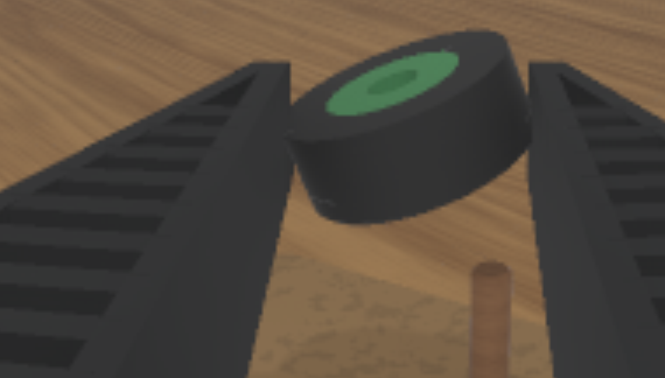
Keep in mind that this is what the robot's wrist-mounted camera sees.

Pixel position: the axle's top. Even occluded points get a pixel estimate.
[491, 268]
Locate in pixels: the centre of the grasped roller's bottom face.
[425, 165]
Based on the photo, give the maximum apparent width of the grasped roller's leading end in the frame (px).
238
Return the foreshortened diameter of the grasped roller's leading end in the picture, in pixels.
86
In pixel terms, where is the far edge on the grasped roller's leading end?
[428, 122]
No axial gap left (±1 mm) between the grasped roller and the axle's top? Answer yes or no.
no
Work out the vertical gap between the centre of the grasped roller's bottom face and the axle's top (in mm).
16.8
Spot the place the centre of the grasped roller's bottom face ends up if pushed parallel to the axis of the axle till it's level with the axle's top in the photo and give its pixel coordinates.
[426, 270]
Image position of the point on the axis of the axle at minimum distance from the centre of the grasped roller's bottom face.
[493, 164]
